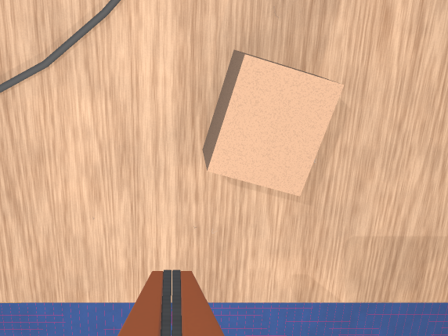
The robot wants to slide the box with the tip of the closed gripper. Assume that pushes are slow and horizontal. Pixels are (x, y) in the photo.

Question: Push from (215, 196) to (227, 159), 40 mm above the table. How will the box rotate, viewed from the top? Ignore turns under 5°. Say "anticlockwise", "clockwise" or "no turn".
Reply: clockwise

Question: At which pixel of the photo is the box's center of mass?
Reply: (265, 120)

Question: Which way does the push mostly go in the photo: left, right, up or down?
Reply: up
